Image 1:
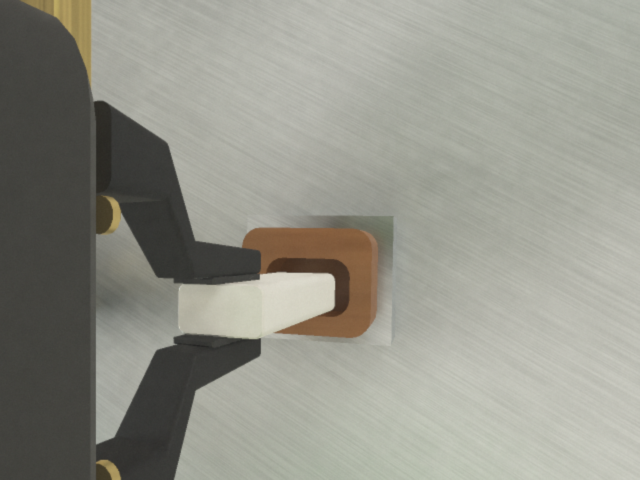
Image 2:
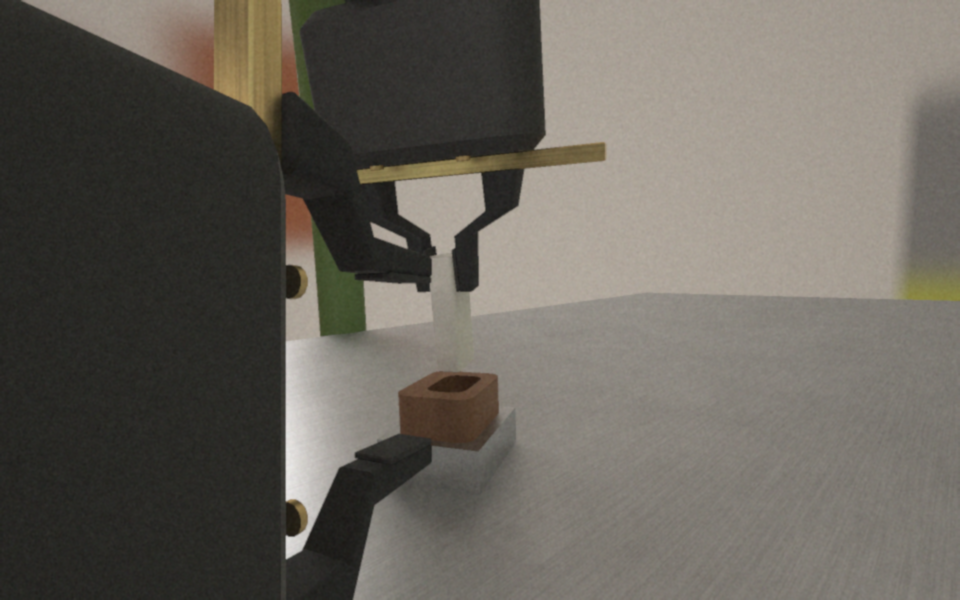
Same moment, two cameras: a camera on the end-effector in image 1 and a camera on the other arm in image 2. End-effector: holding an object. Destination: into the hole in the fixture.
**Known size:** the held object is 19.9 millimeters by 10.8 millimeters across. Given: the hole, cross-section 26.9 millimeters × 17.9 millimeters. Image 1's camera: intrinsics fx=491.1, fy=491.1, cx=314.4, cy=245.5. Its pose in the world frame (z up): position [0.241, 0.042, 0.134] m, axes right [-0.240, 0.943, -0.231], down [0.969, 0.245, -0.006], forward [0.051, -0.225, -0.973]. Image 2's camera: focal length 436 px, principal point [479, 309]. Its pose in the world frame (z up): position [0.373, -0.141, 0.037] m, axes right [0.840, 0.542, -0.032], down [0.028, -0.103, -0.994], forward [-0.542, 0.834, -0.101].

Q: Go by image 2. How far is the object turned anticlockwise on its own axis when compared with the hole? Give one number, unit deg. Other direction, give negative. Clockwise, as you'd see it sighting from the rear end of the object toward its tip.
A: +1
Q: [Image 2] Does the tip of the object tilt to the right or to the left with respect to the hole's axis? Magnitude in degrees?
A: right, 2 deg
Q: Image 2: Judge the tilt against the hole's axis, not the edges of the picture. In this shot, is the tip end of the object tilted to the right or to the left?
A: It's tilted to the right.
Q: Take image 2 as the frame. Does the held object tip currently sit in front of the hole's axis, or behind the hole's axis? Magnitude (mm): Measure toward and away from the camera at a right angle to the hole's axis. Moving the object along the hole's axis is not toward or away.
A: behind, 0.6 mm
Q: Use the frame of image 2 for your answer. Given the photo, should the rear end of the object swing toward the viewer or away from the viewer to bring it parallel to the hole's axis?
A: away
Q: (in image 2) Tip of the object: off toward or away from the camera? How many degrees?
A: Away, 6°
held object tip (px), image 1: [302, 291]
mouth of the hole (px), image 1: [306, 286]
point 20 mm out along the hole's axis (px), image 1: [288, 292]
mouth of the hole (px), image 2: [455, 383]
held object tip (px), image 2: [456, 364]
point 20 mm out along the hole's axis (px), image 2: [453, 338]
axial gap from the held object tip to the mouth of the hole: 8.2 mm
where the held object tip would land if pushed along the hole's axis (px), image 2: [457, 382]
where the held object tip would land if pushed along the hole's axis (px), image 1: [309, 289]
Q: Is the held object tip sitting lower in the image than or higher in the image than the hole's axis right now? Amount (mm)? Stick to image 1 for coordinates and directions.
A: lower, 0.7 mm
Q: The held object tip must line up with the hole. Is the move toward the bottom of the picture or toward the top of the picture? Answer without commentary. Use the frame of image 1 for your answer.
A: up
